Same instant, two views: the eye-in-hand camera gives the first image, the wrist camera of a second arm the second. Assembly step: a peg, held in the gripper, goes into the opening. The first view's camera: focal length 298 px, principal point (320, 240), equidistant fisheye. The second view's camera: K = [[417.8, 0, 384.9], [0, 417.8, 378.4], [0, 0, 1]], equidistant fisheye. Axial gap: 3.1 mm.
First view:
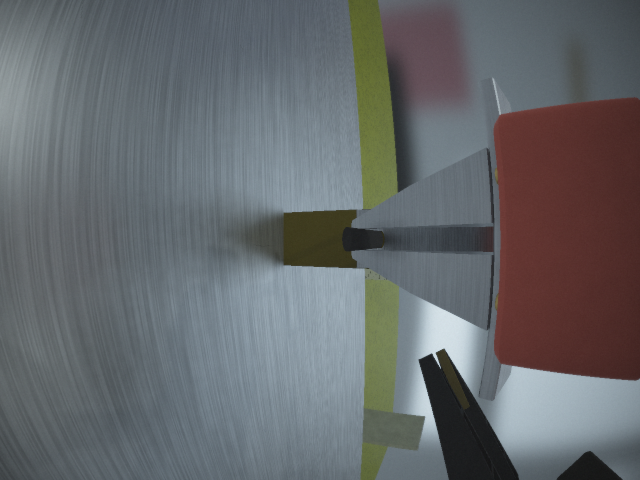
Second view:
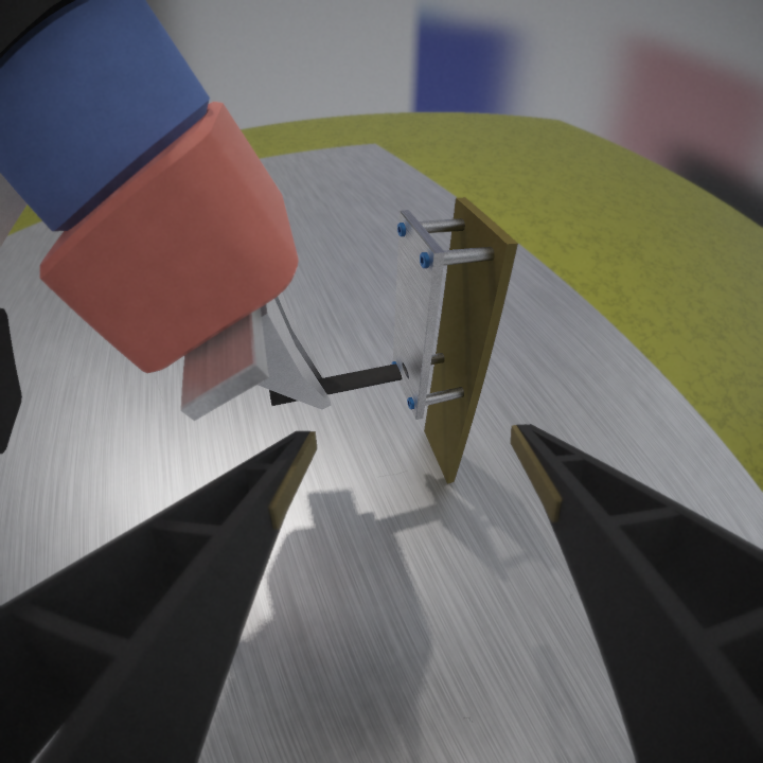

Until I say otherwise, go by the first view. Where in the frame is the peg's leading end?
(379, 239)

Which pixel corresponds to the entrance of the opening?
(380, 239)

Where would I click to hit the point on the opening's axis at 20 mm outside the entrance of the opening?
(372, 239)

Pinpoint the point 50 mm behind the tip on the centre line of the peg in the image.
(352, 239)

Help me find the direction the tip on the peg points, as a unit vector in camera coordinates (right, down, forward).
[0.42, 0.00, 0.91]

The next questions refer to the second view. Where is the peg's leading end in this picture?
(398, 371)

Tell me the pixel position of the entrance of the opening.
(405, 370)

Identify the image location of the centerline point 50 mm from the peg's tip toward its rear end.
(286, 394)

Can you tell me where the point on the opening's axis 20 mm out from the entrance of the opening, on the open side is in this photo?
(361, 379)

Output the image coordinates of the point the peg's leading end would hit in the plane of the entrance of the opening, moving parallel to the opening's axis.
(405, 370)

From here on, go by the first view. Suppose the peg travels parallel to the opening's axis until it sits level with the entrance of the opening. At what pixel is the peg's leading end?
(380, 239)
